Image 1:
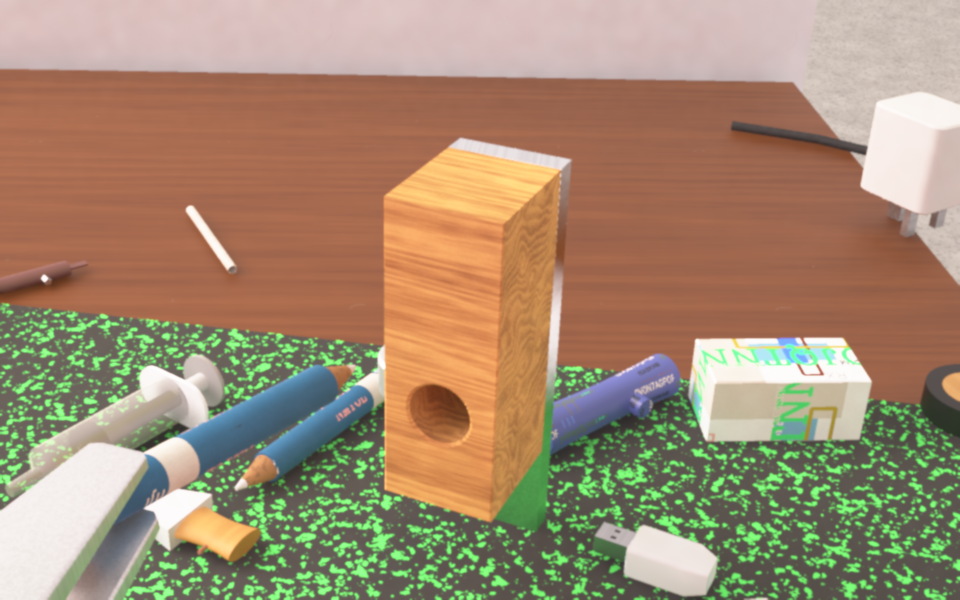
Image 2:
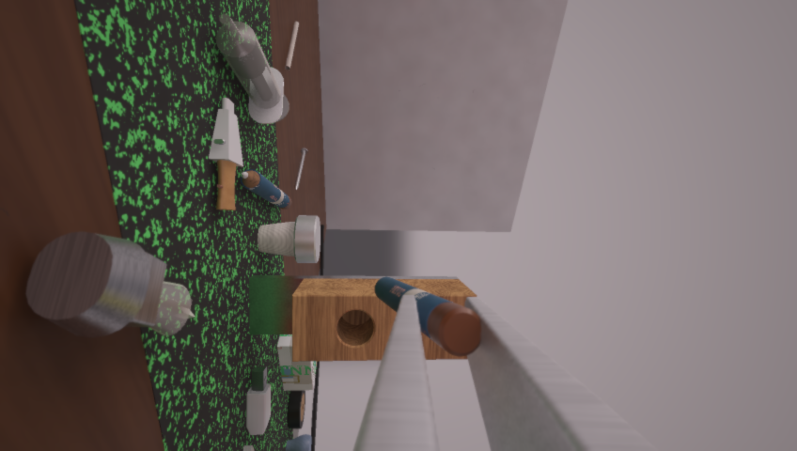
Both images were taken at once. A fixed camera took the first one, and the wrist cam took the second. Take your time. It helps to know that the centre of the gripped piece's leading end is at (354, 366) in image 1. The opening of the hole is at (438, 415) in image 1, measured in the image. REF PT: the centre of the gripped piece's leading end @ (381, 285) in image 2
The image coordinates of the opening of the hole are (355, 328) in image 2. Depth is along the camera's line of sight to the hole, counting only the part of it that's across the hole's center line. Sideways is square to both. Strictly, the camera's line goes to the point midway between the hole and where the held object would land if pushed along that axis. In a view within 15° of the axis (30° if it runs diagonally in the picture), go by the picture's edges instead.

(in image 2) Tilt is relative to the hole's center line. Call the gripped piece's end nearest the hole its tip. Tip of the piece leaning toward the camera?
No
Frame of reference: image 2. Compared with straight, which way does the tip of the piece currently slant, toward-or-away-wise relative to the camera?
Away from the camera
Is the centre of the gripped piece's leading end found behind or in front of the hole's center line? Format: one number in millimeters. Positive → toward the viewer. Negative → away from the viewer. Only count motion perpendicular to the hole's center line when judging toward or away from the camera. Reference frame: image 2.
23.0
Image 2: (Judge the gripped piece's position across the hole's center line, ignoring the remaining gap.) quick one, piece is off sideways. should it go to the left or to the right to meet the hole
to the left
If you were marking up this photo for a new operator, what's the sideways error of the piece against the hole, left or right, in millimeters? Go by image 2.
Right, 14.0 mm
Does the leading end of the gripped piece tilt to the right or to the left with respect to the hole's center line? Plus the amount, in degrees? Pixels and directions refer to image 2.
8° left
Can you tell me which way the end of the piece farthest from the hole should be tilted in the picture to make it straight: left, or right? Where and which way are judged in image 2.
Left
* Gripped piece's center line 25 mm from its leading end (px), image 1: (298, 397)
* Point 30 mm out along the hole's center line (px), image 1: (389, 472)
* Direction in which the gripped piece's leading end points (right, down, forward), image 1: [0.52, -0.28, 0.81]
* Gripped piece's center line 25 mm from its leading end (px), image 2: (390, 291)
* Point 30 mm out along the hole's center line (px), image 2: (354, 351)
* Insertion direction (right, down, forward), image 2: [-0.09, -0.08, 0.99]
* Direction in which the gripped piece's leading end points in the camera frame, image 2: [-0.21, 0.05, 0.98]
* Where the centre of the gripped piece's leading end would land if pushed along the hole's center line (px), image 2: (380, 283)
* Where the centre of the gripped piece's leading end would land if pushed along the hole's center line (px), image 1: (364, 358)
